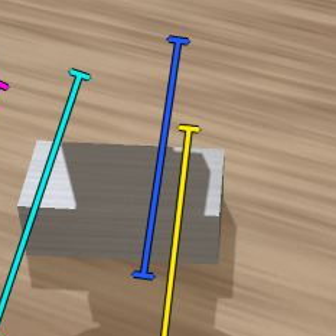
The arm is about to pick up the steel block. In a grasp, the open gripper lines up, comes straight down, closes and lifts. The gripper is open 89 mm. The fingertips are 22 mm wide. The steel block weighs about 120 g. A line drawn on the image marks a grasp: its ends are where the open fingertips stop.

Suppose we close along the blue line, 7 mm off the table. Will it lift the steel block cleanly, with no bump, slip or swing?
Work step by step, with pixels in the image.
Open fingertips: (143, 275) and (178, 40)
Way in: clear.
The fingers overlap it by 8 mm from their tips.
Width at the pads: 22 mm
Once gripped, the pads press on it head-on.
Weight: about 120 g
Center of mass: (126, 201), 6 mm horizontally from the middle of where it's gripped
The pads can hold that.
Answer: Yes
